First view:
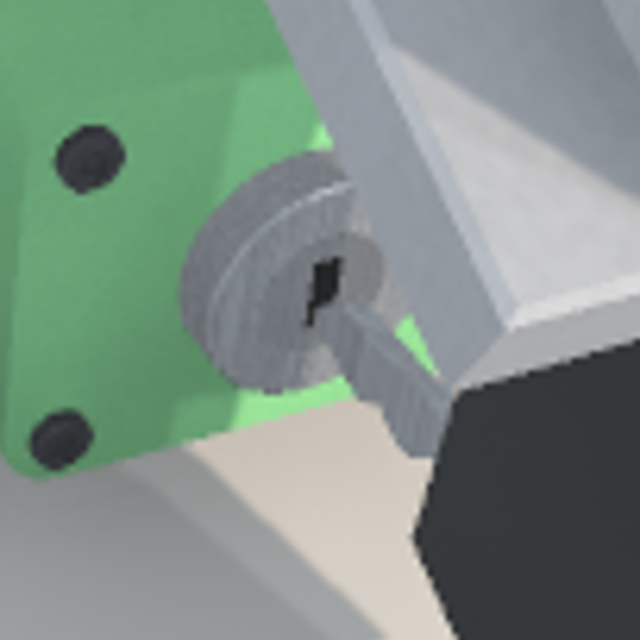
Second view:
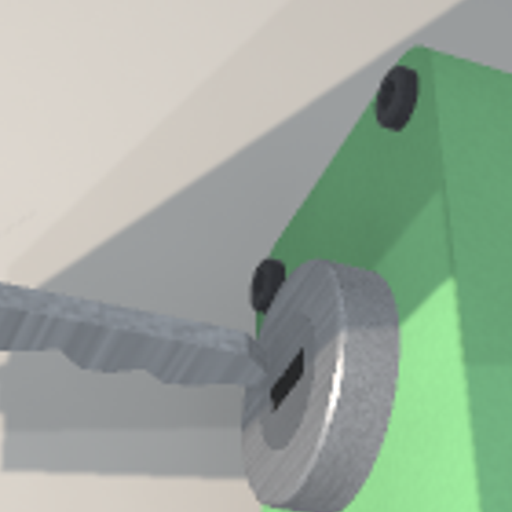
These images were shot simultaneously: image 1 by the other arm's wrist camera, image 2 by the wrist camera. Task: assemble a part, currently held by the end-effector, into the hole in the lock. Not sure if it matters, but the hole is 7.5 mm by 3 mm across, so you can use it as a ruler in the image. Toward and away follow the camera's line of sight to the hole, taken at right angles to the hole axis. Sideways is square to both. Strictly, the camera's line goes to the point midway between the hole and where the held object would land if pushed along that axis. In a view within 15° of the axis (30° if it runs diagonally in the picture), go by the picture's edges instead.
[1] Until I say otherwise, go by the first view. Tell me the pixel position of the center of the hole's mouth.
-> [323, 292]

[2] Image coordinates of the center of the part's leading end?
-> [327, 313]

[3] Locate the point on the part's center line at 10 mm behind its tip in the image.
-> [387, 379]

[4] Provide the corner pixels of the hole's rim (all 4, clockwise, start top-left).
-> [315, 263], [343, 255], [331, 321], [303, 329]

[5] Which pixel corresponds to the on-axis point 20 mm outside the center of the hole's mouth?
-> [442, 429]

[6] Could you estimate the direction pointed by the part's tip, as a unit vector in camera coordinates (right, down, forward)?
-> [-0.47, -0.52, 0.71]

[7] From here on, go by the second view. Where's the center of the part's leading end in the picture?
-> [262, 369]

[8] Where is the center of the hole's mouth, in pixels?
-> [287, 381]

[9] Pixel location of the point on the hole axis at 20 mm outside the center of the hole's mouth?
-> [79, 338]

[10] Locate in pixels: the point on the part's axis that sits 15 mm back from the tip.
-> [107, 339]

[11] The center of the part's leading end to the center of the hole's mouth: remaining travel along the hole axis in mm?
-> 2.4 mm

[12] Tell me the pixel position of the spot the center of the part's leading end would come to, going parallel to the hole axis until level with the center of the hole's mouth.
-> [285, 374]

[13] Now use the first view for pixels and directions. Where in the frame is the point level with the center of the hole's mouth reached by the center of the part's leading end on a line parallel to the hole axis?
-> [313, 297]

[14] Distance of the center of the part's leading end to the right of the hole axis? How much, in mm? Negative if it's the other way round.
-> -1.0

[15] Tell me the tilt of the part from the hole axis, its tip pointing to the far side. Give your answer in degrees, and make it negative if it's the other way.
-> -1
